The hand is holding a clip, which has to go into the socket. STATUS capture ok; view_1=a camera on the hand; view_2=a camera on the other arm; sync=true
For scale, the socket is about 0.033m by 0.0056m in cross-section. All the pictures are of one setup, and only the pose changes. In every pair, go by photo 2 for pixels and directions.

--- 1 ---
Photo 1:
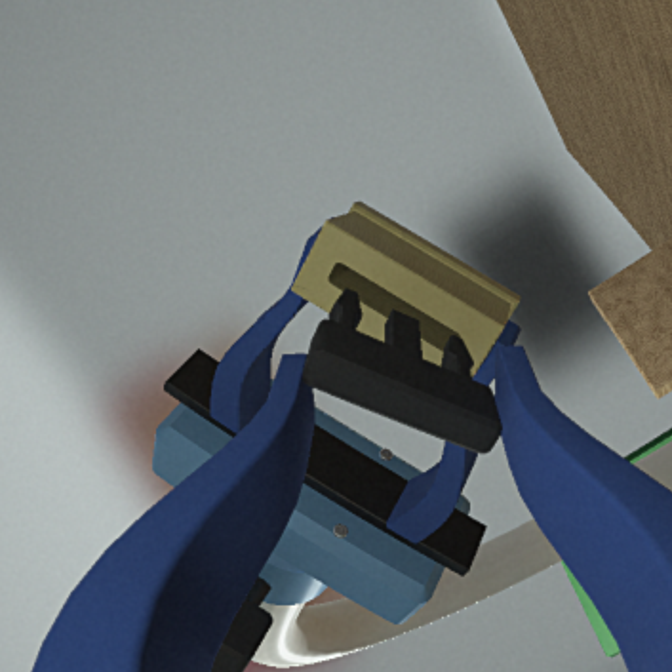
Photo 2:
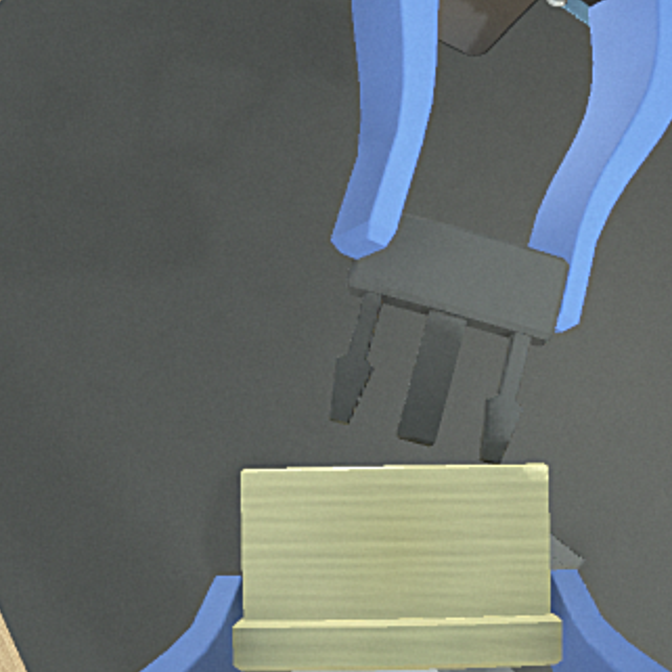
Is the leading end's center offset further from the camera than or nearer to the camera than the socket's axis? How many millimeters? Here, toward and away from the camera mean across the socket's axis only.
0.0 mm
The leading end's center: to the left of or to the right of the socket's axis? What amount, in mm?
right, 3.3 mm
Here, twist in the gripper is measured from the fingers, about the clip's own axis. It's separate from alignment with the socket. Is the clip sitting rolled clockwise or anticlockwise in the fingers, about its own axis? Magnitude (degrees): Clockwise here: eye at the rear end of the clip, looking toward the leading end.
clockwise, 27 deg
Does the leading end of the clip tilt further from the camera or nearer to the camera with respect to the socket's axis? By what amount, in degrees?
further, 1 deg
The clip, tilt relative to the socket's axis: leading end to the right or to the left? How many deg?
left, 16 deg
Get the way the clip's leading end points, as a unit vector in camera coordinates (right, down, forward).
[-0.25, 0.97, -0.02]

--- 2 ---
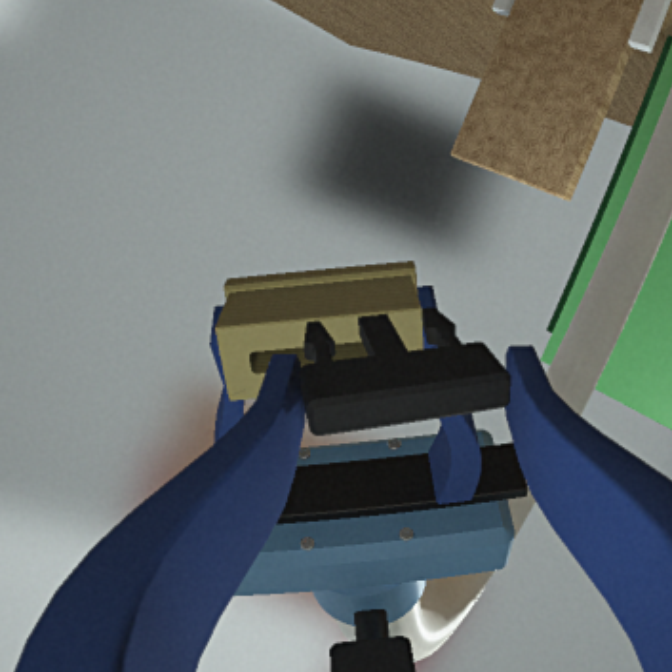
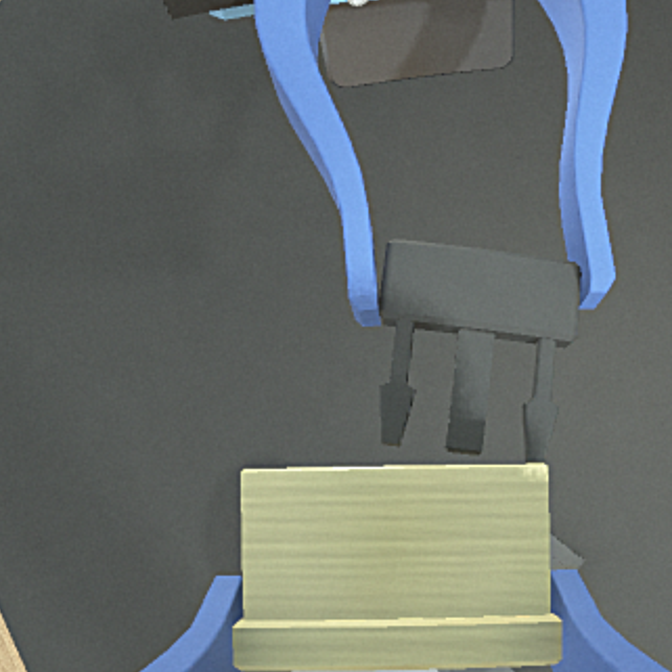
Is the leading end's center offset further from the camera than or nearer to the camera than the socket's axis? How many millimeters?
further, 9.1 mm
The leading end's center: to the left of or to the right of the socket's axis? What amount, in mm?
right, 11.5 mm
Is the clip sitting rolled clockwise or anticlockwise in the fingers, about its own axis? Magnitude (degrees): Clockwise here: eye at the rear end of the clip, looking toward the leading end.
0 deg
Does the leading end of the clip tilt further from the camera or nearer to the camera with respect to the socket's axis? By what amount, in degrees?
0 deg
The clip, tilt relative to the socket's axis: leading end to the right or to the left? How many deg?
left, 8 deg
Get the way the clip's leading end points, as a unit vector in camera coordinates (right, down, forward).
[-0.12, 0.99, -0.02]

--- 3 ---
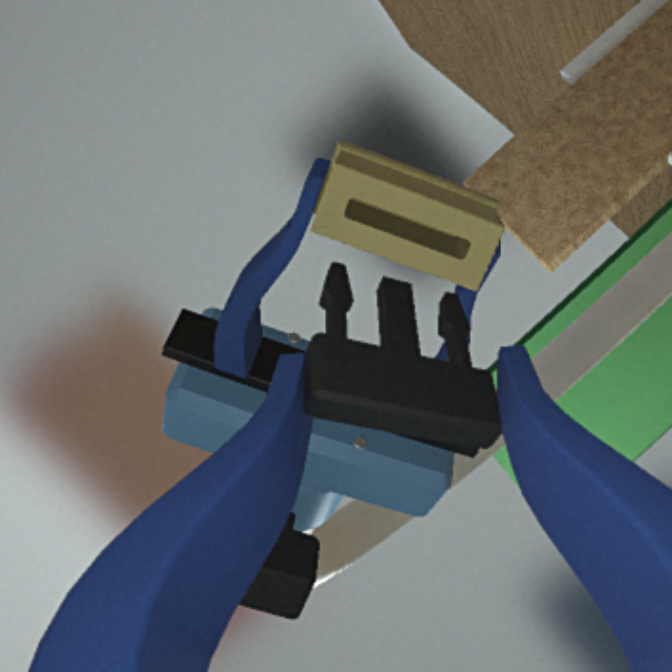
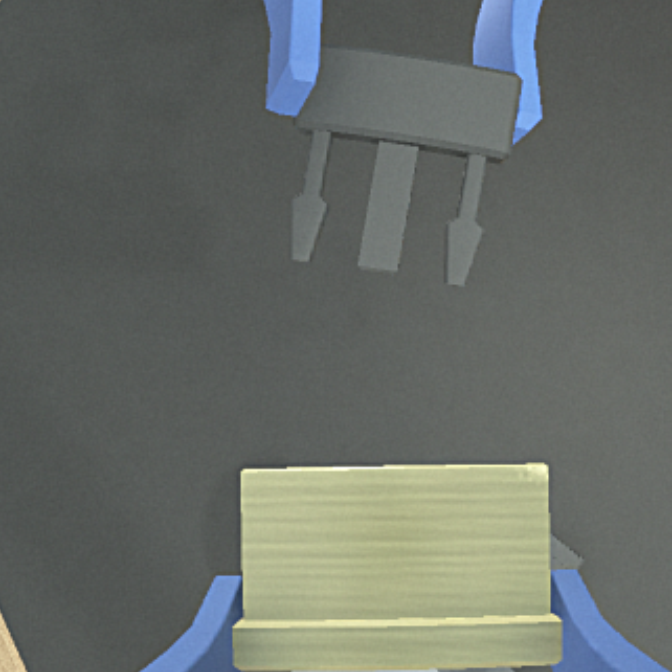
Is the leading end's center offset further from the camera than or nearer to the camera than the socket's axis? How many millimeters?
nearer, 4.5 mm
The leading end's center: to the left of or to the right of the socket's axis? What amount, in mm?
left, 2.2 mm
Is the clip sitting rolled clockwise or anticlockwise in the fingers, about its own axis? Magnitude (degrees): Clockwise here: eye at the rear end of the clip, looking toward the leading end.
clockwise, 24 deg
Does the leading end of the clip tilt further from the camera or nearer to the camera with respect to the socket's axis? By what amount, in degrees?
further, 18 deg
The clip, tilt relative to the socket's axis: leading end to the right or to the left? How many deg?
left, 10 deg
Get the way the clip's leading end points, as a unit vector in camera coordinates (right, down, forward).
[-0.17, 0.95, 0.27]

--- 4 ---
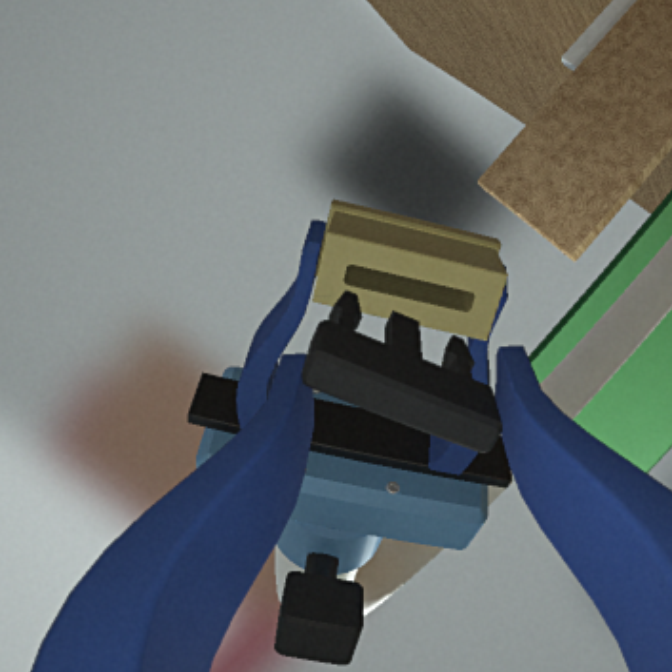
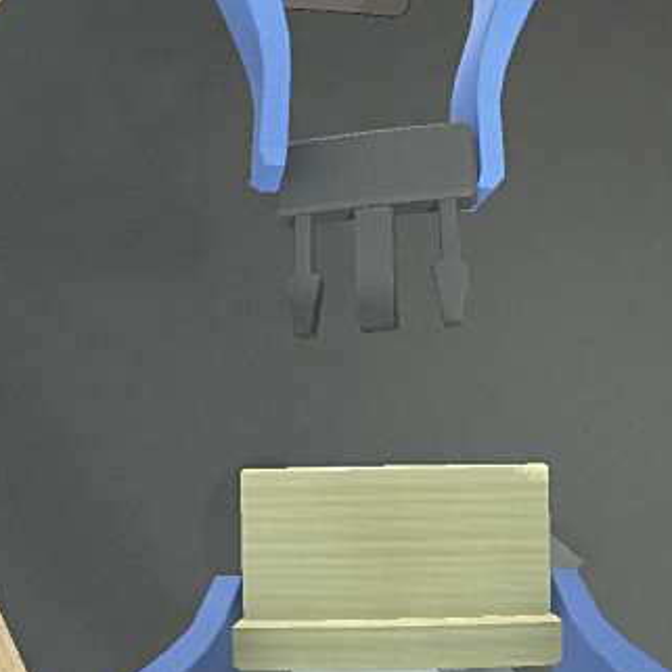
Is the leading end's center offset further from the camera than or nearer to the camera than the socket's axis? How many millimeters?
further, 0.2 mm
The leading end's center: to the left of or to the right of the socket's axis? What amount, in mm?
left, 2.3 mm
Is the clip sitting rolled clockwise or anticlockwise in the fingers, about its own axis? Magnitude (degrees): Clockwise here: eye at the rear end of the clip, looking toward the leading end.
clockwise, 26 deg
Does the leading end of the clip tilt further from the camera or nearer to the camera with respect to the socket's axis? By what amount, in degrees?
0 deg
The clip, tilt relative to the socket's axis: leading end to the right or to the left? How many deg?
0 deg
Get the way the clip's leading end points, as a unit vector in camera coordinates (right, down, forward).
[0.03, 1.00, -0.04]

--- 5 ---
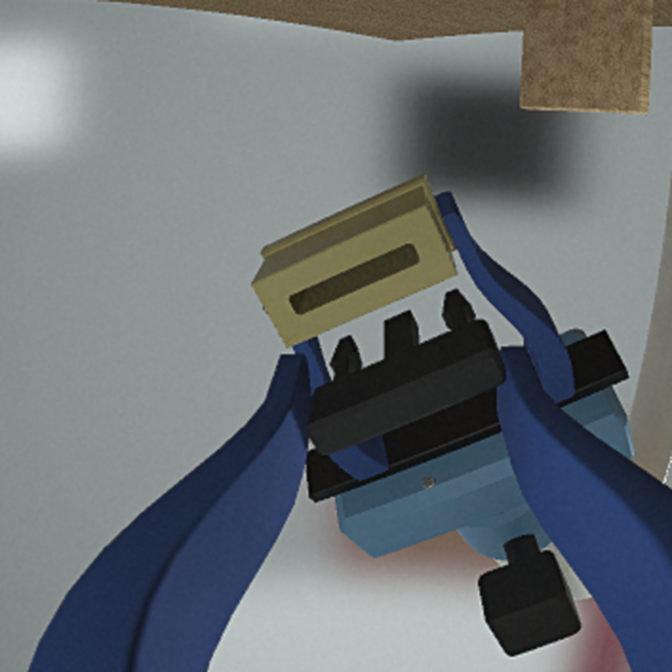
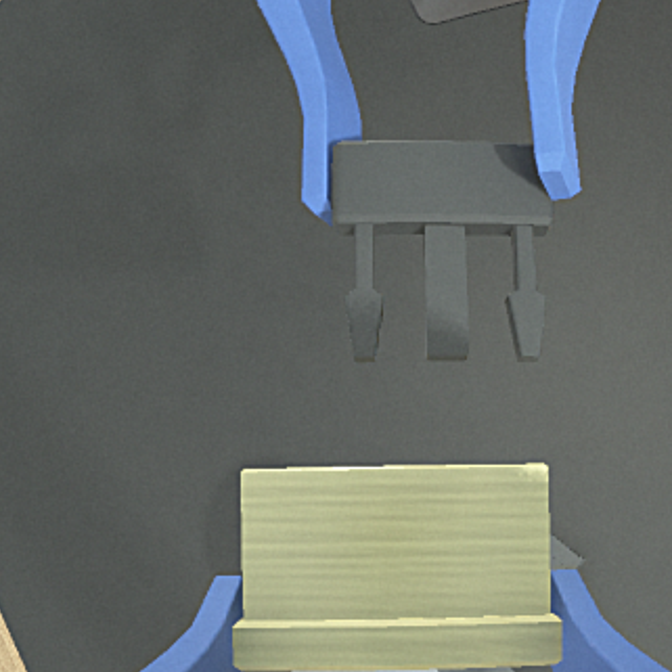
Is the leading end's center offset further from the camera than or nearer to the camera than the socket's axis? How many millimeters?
nearer, 7.8 mm
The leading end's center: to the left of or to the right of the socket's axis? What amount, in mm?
right, 8.7 mm
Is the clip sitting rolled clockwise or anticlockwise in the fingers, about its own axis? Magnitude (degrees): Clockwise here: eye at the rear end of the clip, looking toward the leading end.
anticlockwise, 23 deg
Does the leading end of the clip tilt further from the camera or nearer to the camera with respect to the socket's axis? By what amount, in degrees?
0 deg
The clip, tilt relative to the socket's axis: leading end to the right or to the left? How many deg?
0 deg
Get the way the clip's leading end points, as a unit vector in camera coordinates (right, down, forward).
[0.01, 1.00, -0.03]
